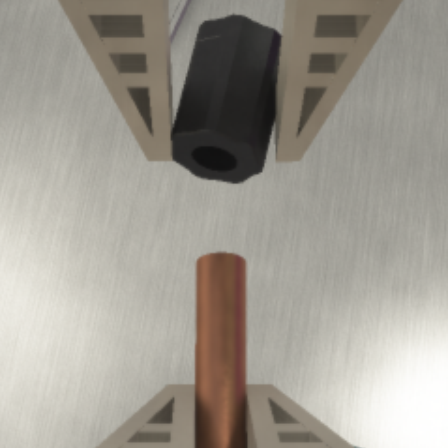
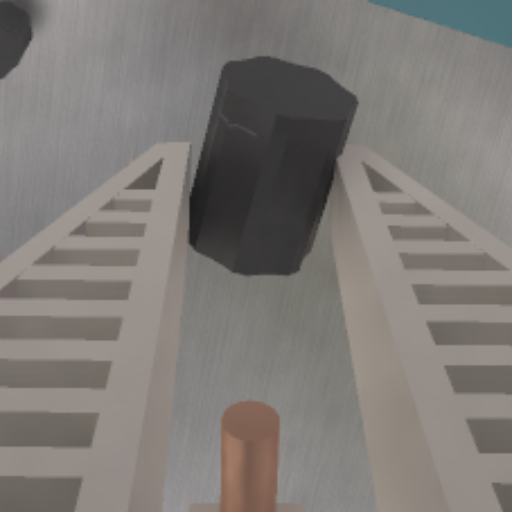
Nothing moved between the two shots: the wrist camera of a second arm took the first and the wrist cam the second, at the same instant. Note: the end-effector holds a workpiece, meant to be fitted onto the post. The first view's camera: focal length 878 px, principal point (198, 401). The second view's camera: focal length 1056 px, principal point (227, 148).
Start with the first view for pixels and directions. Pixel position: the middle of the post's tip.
(221, 262)
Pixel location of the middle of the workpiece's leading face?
(214, 158)
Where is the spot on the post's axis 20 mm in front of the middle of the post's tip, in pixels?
(221, 133)
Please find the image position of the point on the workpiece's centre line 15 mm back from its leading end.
(235, 74)
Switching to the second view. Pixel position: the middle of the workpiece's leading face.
(246, 240)
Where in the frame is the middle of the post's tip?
(250, 420)
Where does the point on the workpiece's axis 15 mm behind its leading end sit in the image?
(278, 127)
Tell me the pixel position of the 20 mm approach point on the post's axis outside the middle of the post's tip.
(254, 279)
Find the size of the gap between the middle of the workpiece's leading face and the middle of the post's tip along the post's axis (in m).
0.0202 m
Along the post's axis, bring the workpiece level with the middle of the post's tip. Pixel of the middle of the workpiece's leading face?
(243, 377)
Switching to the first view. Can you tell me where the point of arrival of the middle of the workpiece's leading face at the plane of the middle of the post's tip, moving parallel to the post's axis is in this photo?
(213, 282)
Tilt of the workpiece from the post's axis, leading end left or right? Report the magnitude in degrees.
Left, 12 deg
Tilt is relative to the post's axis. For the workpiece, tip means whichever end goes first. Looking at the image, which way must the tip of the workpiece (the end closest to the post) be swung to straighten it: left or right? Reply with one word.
right
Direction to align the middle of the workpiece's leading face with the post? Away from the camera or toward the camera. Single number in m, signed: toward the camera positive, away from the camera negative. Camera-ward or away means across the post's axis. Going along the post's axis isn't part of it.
0.0077
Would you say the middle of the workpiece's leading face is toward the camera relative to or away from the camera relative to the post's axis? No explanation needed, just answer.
Away
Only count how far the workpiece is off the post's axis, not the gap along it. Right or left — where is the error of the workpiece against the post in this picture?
Left
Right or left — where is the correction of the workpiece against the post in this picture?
Right
